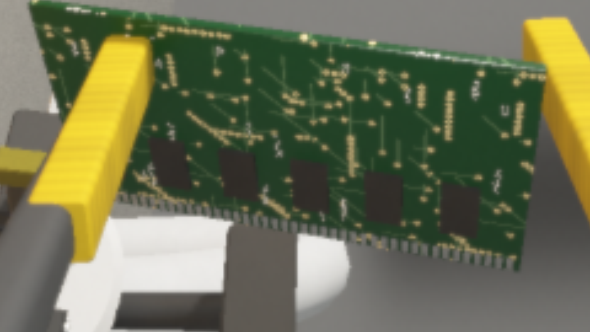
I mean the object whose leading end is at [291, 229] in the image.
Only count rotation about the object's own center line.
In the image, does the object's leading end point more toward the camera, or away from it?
Away

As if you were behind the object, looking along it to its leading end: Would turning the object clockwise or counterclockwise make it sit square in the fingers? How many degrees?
12° counterclockwise
